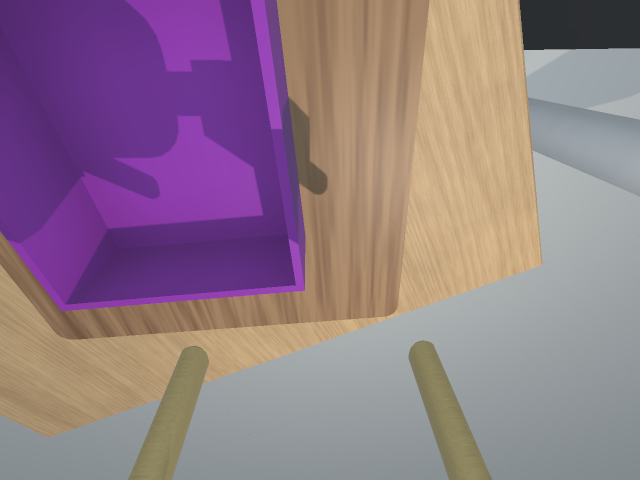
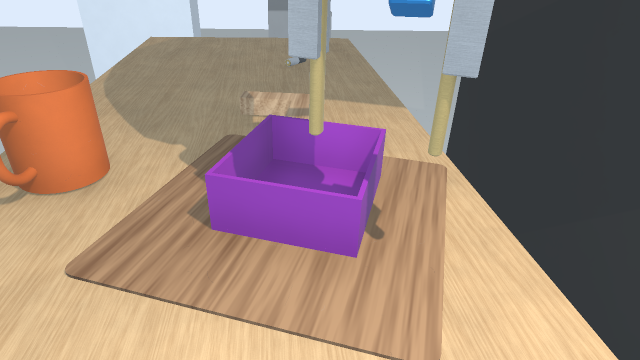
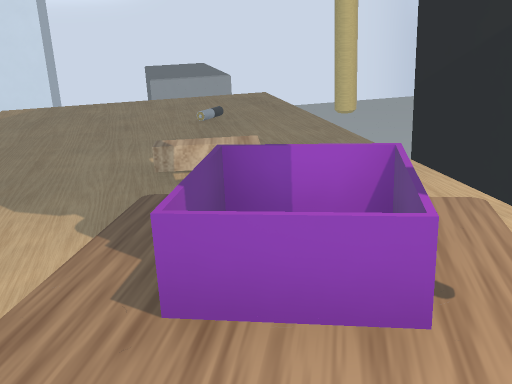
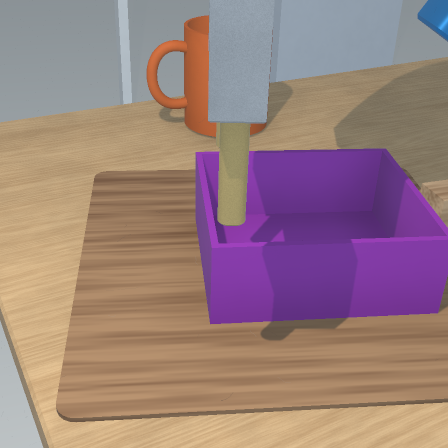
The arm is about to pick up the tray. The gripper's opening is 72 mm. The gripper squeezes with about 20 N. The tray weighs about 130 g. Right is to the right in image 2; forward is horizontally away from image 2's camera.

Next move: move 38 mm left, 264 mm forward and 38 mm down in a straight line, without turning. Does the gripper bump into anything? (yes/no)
no
